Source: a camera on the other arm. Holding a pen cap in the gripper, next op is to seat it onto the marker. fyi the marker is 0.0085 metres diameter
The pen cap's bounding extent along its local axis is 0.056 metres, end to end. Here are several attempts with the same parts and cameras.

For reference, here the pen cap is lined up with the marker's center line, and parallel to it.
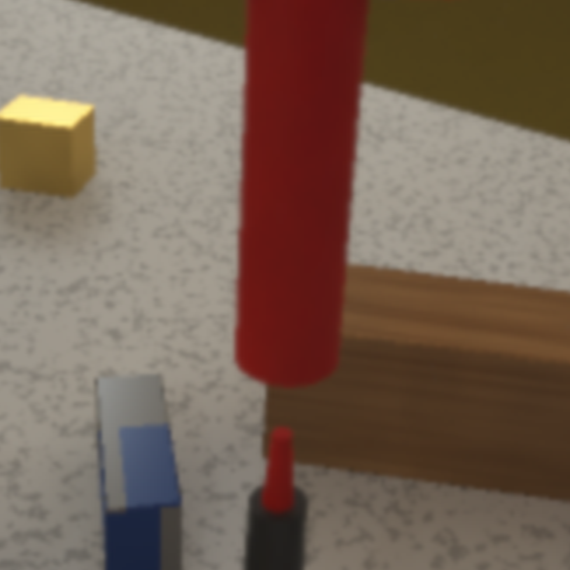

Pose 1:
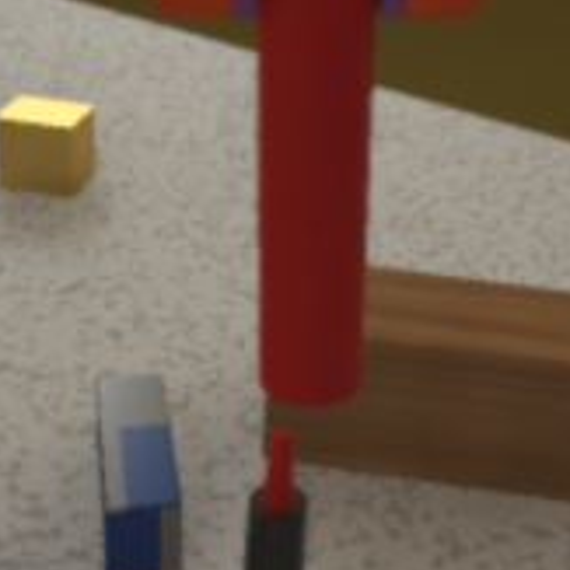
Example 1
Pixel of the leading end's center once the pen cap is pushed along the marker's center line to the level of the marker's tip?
(306, 432)

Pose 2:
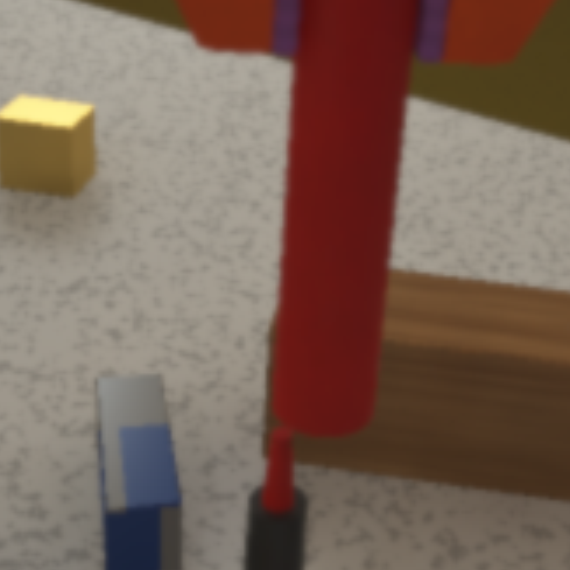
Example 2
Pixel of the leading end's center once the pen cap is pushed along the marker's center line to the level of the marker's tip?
(320, 437)

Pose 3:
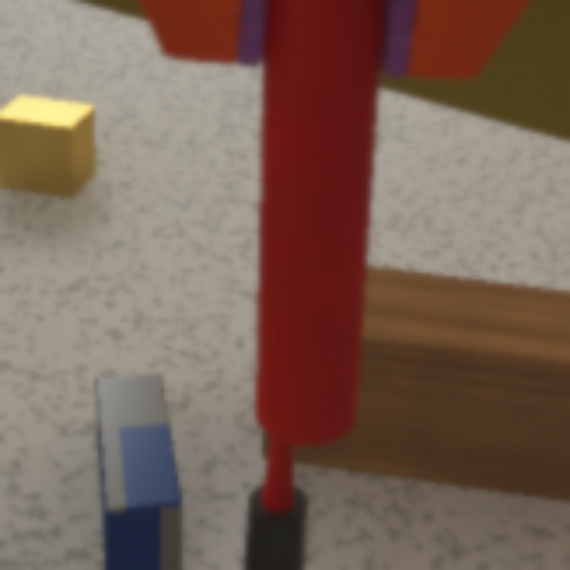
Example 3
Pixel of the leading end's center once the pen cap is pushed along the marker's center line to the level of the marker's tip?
(305, 432)

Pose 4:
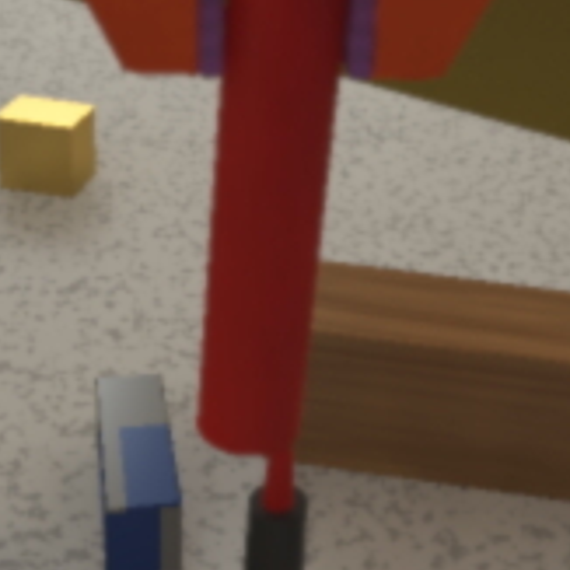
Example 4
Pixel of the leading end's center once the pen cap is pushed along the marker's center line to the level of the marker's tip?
(247, 441)

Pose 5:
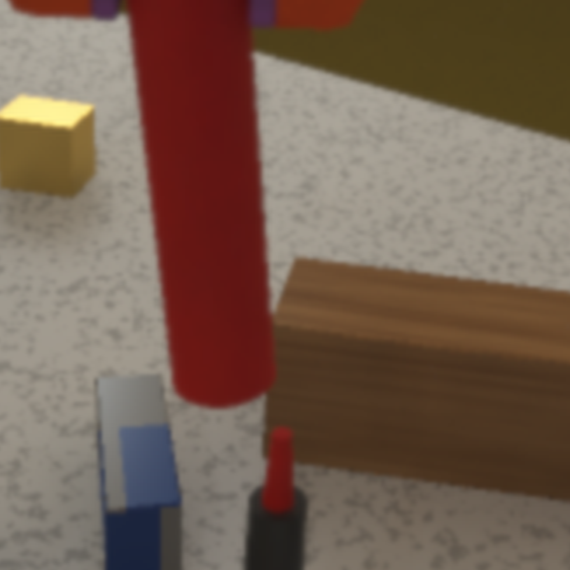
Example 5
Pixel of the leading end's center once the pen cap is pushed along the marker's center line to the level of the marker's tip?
(223, 427)

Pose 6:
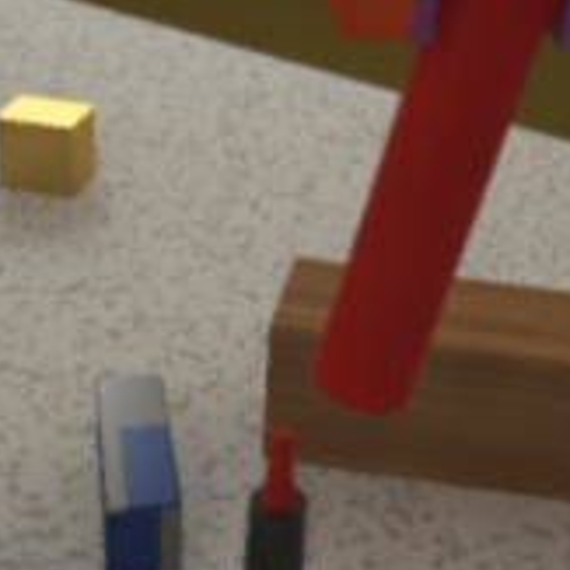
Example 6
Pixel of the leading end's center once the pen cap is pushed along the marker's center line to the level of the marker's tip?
(355, 431)

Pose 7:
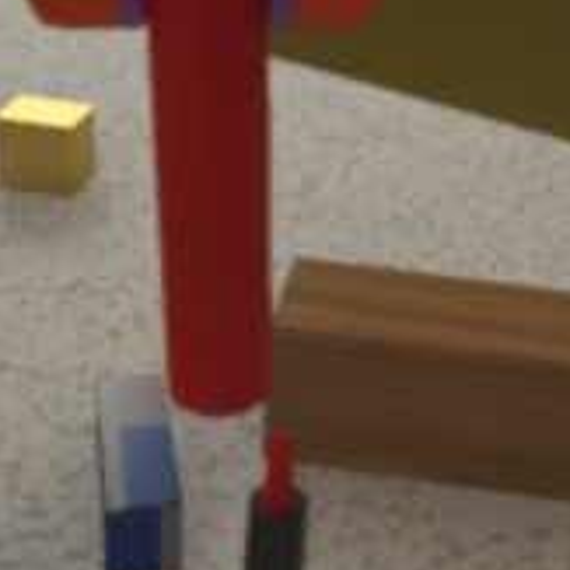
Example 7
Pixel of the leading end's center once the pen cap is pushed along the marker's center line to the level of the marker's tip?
(219, 433)
